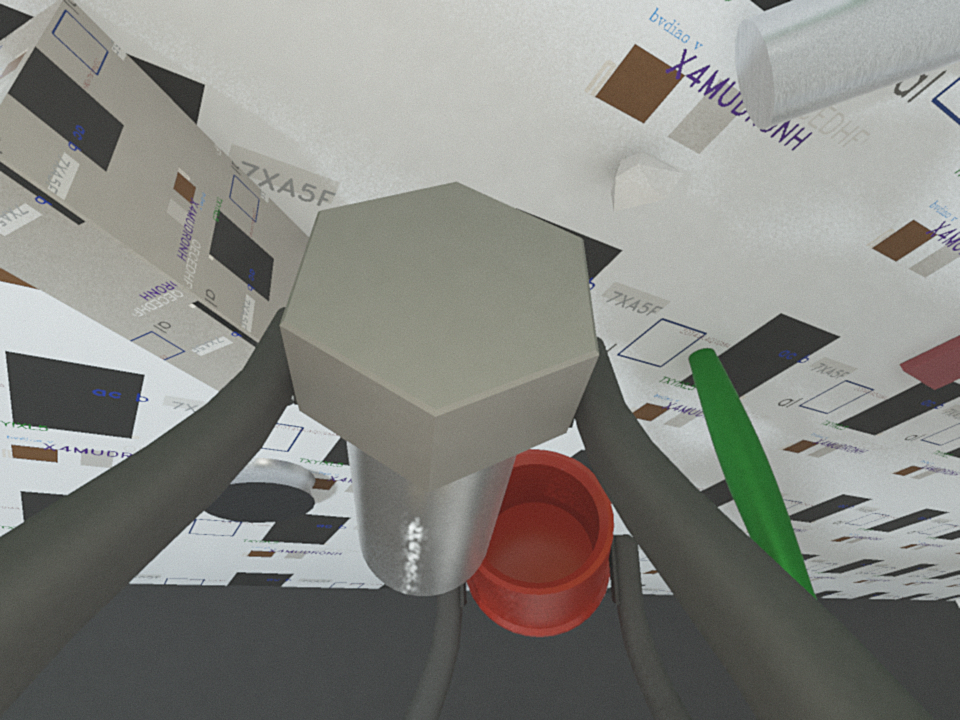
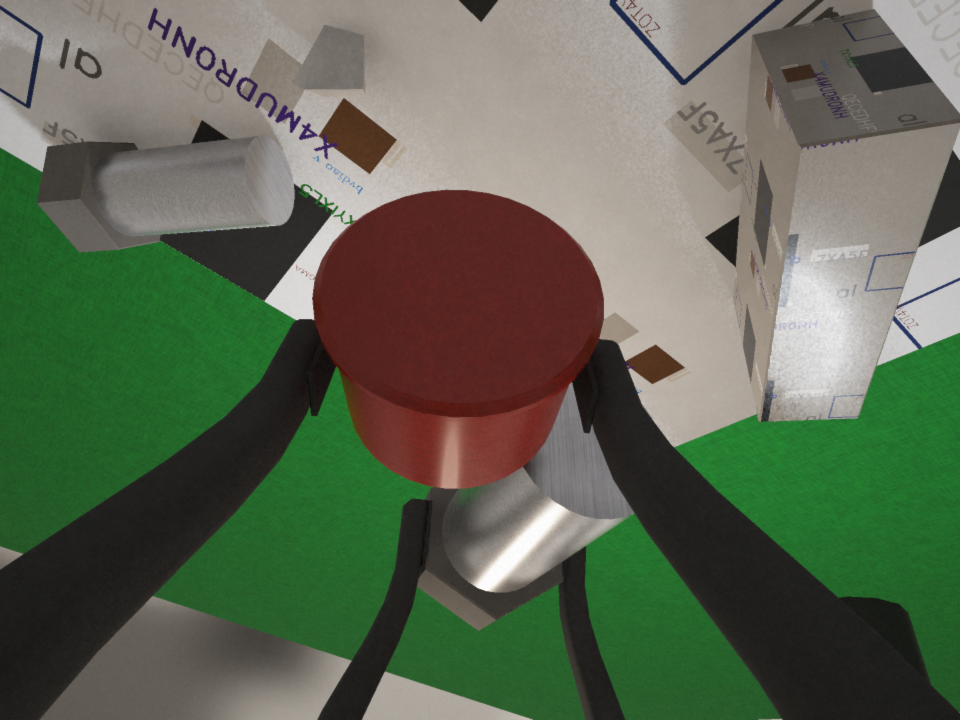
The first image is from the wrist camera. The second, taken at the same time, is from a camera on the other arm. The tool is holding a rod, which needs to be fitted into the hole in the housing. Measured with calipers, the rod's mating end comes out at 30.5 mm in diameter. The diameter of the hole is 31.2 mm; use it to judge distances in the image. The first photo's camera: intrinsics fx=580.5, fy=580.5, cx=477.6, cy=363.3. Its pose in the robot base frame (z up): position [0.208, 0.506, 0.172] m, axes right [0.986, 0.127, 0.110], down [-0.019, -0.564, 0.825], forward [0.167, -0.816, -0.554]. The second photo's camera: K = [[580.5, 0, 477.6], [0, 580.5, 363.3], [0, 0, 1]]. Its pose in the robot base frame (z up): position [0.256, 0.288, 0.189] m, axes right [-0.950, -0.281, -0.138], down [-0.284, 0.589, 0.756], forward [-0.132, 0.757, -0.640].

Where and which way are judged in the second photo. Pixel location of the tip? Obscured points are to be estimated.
(590, 438)

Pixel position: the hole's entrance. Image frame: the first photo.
(535, 515)

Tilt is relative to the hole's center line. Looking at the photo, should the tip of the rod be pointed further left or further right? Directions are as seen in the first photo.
It should be pointed further right.

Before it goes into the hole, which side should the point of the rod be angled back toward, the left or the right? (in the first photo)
It should be angled back toward the right.

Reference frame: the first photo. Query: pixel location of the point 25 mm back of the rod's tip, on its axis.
(429, 477)

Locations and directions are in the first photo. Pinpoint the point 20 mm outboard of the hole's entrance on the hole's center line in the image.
(534, 475)

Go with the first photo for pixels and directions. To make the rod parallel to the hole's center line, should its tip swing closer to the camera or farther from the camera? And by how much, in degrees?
2.4° closer

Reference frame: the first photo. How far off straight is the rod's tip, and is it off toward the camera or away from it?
2.4°, away from the camera

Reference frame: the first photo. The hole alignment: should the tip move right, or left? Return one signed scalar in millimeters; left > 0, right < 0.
-26

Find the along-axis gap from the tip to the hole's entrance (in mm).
6

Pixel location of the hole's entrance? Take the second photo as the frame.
(454, 388)

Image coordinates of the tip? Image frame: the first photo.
(425, 529)

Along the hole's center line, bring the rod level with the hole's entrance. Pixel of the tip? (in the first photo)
(428, 539)

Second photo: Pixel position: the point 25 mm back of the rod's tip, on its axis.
(543, 486)

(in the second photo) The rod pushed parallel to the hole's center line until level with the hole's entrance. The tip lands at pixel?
(597, 424)

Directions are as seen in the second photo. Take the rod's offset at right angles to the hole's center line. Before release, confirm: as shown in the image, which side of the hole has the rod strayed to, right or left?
Right

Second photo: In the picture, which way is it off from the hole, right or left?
right
